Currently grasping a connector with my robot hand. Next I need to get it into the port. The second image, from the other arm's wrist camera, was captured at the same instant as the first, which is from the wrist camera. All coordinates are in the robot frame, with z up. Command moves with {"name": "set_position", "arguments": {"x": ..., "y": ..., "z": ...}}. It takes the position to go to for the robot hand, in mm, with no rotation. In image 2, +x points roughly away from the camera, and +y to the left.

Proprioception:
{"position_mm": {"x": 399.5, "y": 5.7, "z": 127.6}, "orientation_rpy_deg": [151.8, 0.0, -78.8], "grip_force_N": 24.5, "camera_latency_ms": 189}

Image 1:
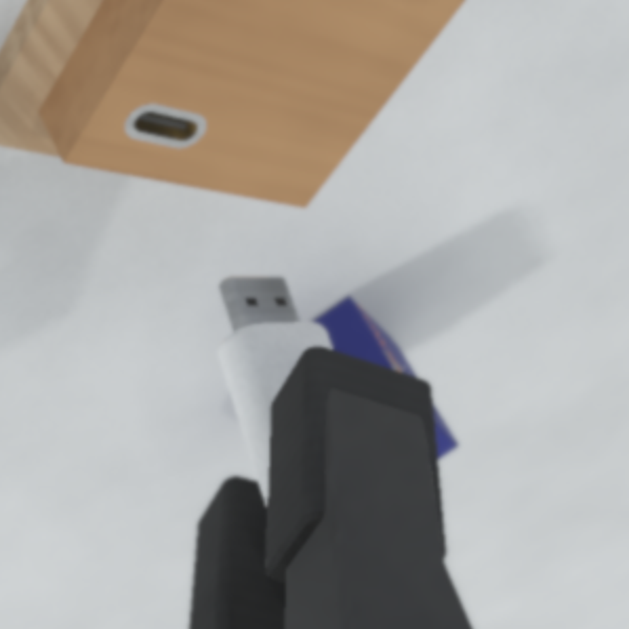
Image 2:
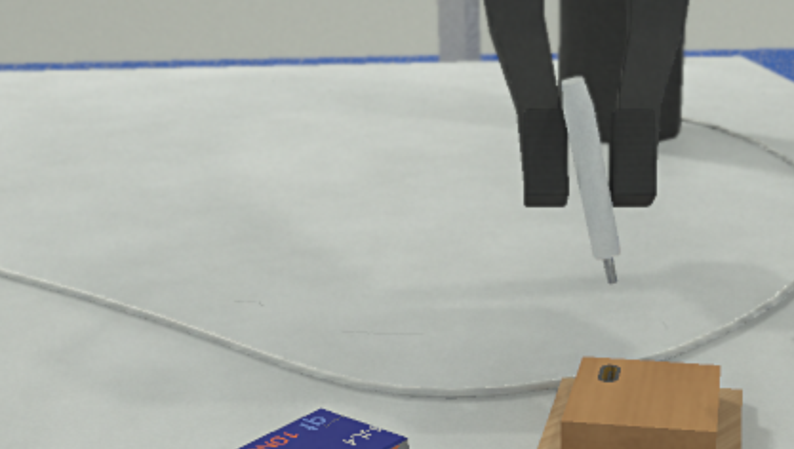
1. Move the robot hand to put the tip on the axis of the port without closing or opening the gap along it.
{"name": "set_position", "arguments": {"x": 399.4, "y": 5.7, "z": 127.6}}

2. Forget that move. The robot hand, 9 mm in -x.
{"name": "set_position", "arguments": {"x": 390.5, "y": 5.7, "z": 127.6}}
